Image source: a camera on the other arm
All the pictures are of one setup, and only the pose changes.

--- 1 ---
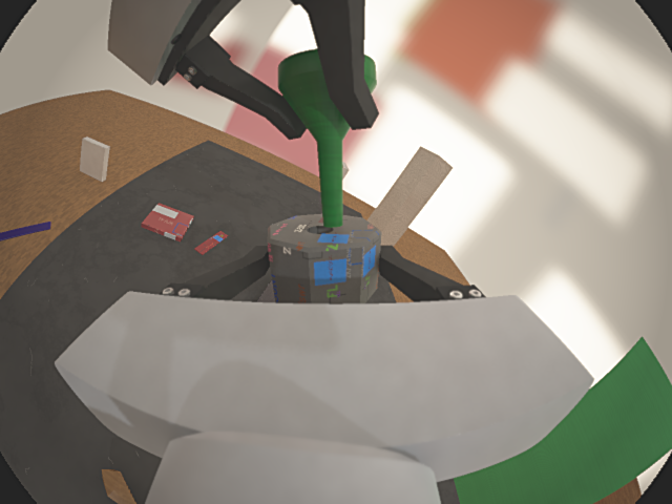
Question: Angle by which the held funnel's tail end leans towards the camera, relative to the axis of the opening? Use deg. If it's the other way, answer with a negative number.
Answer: -2
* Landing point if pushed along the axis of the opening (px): x=333, y=229
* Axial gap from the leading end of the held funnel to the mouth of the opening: 2.5 mm

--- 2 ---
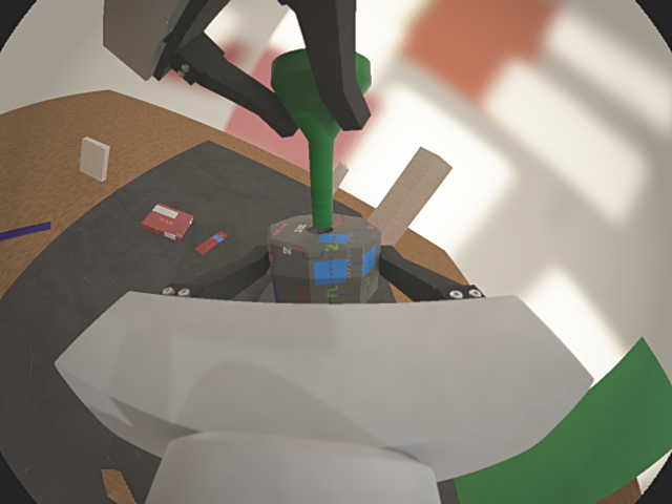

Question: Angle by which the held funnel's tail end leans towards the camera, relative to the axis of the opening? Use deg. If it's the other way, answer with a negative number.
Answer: 0
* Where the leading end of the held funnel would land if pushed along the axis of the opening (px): x=322, y=230
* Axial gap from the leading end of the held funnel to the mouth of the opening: 2.6 mm

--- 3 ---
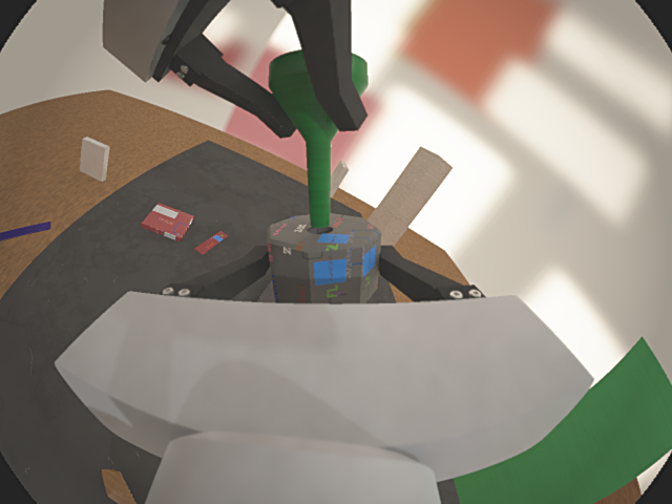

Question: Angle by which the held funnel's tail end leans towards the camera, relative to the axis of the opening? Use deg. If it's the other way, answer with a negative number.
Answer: 0
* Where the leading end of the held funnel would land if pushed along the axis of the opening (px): x=320, y=229
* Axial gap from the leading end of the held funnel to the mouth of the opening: 2.4 mm

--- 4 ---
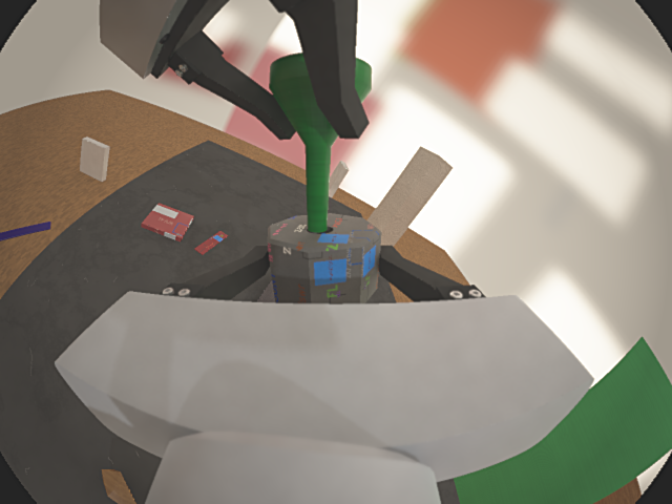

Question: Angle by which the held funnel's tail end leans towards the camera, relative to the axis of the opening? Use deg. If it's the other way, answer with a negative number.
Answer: +2
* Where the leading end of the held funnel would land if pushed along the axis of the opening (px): x=317, y=229
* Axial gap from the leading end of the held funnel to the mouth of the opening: 0.4 mm

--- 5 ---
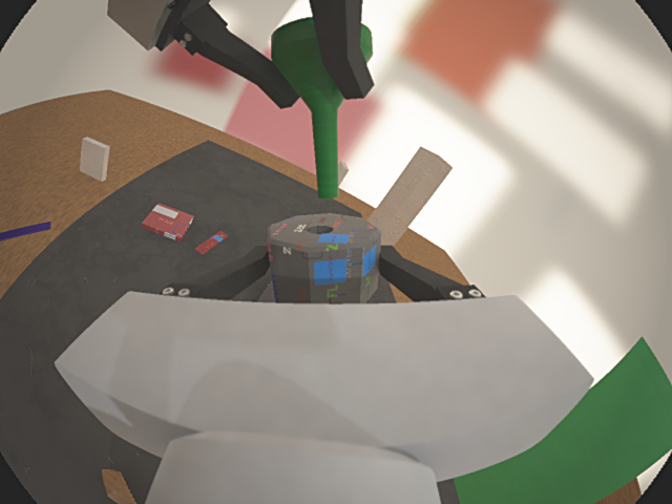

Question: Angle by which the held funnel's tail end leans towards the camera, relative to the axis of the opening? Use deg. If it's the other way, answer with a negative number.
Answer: +3
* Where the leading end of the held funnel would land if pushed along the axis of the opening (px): x=328, y=230
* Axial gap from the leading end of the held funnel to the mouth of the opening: 16.3 mm

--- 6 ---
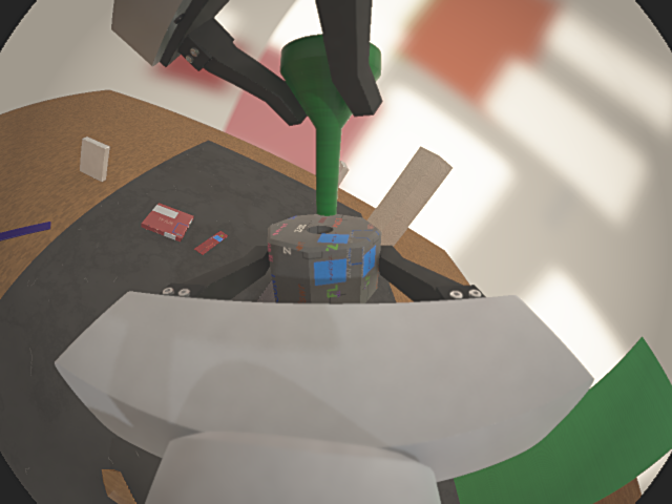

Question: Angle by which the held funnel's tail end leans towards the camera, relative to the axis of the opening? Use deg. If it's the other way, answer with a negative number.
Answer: +1
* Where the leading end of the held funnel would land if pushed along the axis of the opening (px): x=326, y=230
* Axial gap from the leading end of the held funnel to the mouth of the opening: 8.2 mm

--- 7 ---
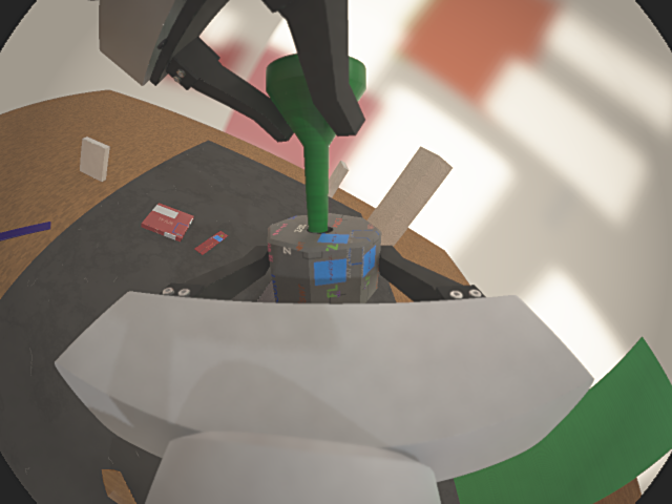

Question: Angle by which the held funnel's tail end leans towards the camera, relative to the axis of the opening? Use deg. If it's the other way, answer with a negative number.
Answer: 0
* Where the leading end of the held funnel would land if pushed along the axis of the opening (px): x=318, y=230
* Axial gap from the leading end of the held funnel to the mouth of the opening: 0.4 mm

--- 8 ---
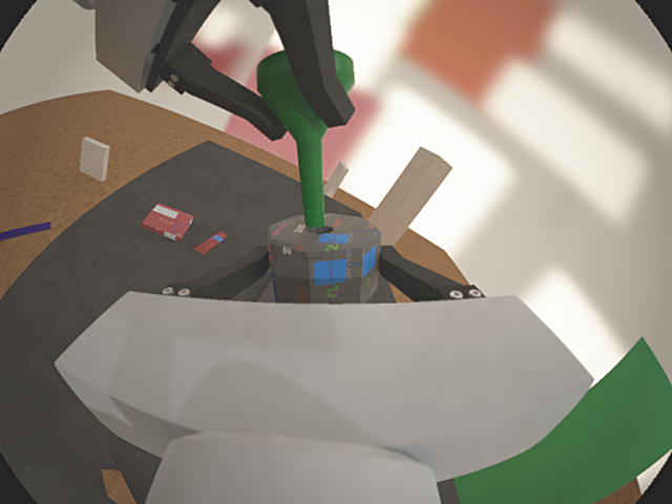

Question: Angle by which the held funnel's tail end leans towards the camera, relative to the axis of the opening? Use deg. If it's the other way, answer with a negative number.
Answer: -3
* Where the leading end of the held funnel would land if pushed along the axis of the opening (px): x=315, y=231
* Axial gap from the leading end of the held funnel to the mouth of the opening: 2.9 mm
